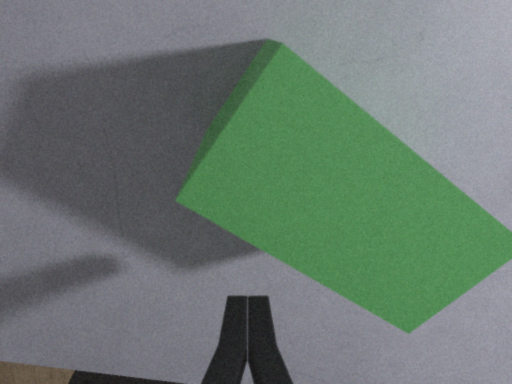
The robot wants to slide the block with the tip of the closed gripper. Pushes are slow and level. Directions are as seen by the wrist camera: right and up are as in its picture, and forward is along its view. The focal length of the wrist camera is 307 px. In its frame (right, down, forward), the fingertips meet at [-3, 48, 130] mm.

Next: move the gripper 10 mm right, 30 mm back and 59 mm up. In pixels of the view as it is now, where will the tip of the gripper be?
[275, 158]

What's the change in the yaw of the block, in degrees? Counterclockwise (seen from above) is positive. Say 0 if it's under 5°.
-31

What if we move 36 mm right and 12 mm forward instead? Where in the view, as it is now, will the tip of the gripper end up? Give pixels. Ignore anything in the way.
[326, 295]

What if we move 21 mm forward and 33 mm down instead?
[249, 355]

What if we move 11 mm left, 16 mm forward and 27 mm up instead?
[225, 237]

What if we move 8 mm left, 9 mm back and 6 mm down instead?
[227, 328]
